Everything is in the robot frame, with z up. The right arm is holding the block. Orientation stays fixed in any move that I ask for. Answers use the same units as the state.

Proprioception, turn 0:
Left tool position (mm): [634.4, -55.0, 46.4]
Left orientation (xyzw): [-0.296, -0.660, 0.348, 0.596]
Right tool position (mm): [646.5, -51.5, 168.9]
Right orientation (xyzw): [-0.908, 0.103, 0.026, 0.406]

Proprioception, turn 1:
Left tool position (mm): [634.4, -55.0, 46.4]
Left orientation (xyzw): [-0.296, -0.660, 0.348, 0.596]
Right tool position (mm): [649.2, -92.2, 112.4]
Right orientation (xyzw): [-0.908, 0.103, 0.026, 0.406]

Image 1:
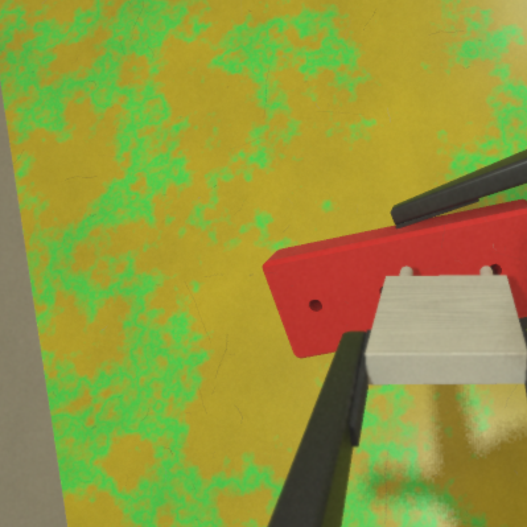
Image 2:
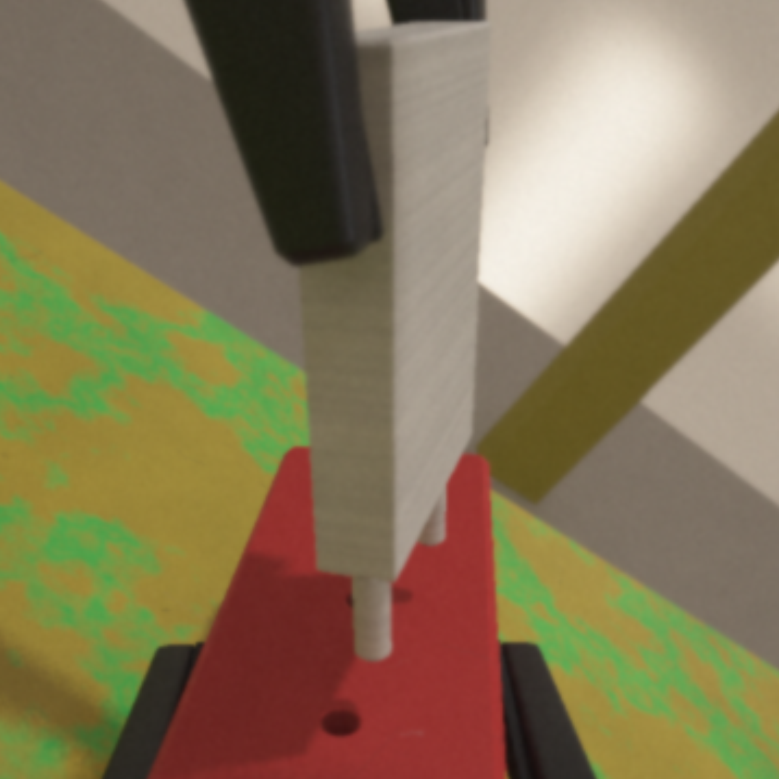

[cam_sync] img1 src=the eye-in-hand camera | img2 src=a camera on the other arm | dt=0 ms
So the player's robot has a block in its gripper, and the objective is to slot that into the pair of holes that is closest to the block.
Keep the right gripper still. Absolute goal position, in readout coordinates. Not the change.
[649.2, -92.2, 112.4]
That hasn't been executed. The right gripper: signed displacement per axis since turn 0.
[2.7, -40.7, -56.5]
